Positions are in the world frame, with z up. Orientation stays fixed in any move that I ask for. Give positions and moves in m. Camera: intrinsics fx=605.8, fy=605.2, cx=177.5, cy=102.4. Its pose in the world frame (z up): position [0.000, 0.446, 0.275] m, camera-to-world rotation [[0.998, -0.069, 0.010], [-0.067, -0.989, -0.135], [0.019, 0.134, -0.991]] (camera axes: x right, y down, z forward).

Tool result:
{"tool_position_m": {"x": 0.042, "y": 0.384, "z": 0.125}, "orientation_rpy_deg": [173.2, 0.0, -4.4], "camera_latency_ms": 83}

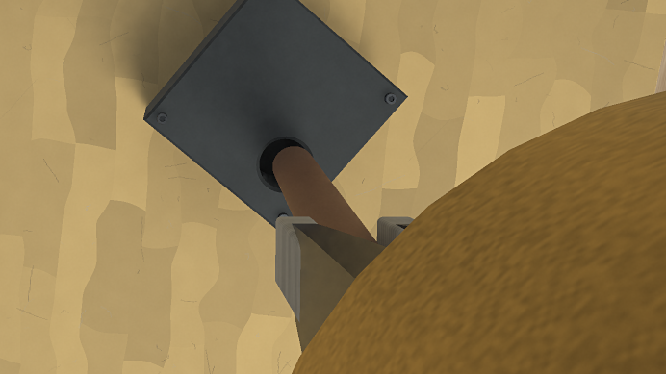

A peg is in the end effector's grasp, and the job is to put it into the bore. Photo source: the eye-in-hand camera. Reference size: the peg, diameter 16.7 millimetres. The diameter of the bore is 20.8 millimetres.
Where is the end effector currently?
{"x": 0.042, "y": 0.384, "z": 0.125}
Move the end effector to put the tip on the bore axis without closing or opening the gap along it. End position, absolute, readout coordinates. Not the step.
{"x": 0.040, "y": 0.384, "z": 0.125}
